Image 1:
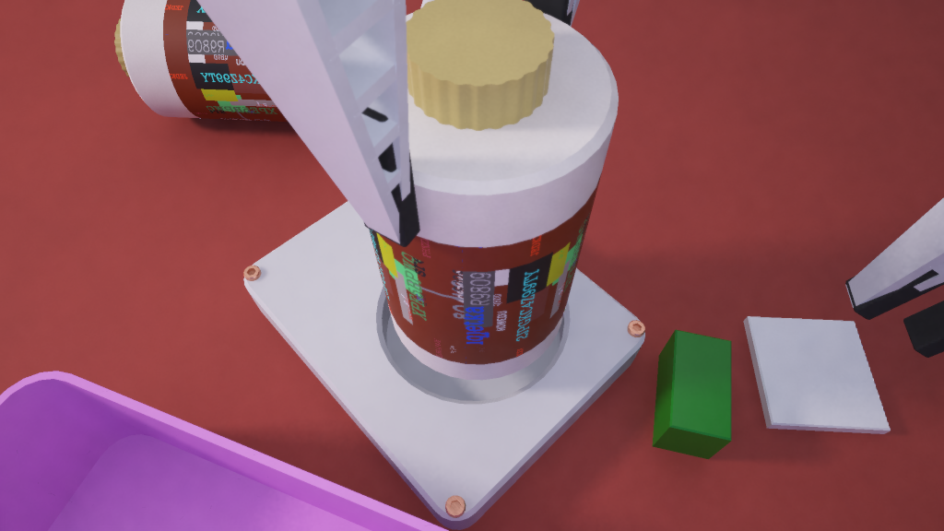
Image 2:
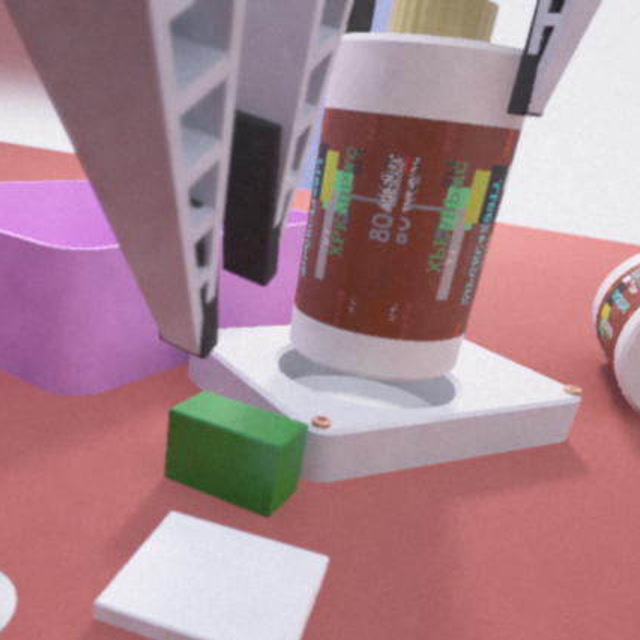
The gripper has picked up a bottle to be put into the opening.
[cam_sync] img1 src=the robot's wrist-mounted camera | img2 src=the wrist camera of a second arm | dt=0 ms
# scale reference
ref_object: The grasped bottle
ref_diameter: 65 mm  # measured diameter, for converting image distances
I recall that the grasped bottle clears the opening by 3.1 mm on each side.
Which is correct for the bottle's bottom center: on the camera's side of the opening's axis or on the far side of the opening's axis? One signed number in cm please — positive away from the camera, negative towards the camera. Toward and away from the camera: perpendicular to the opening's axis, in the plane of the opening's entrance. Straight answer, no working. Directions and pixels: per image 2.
-0.2
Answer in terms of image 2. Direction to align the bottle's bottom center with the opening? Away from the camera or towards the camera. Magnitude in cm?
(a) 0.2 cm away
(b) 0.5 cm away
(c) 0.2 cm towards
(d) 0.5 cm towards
a
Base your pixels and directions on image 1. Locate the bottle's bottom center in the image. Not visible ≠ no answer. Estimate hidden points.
(477, 300)
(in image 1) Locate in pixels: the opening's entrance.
(473, 310)
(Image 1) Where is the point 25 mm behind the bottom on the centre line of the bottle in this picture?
(477, 264)
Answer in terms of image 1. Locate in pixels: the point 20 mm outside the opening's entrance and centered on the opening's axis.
(472, 284)
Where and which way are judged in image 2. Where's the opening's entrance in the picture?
(366, 369)
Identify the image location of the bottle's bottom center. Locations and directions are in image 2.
(370, 351)
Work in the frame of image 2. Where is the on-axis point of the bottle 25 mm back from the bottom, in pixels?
(383, 288)
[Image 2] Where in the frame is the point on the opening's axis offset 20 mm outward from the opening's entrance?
(377, 321)
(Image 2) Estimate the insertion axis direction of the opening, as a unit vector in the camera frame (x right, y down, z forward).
[-0.10, 0.88, 0.47]
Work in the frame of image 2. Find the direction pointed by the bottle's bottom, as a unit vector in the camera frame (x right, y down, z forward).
[-0.10, 0.88, 0.47]
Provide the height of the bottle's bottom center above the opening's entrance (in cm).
0.8
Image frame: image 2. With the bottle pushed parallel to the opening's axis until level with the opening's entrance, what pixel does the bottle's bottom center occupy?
(365, 371)
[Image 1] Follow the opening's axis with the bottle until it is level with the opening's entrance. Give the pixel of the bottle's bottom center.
(477, 311)
